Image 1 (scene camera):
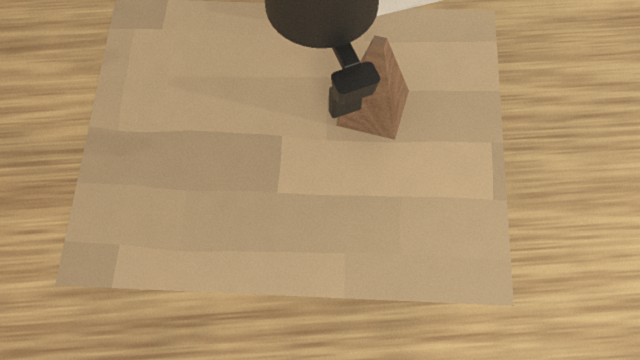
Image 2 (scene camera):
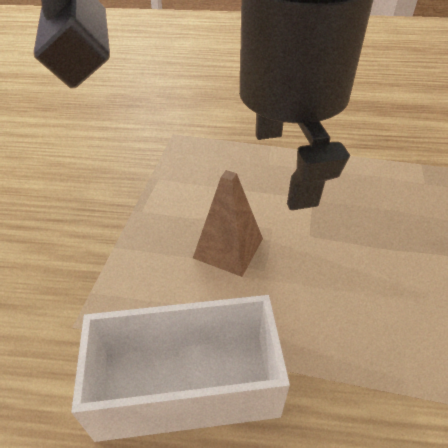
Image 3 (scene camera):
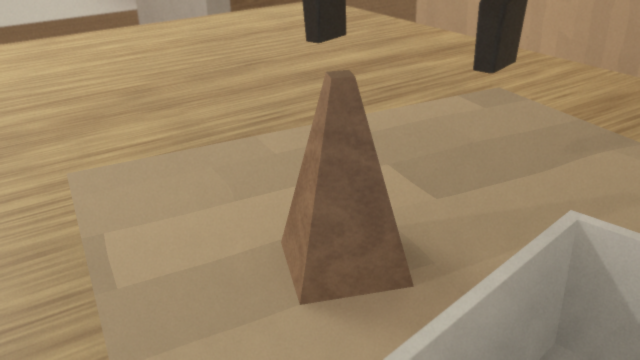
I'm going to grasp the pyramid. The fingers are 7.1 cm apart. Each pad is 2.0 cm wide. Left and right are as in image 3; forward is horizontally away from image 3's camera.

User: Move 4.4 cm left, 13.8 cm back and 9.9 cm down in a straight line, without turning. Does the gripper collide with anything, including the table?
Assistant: Yes
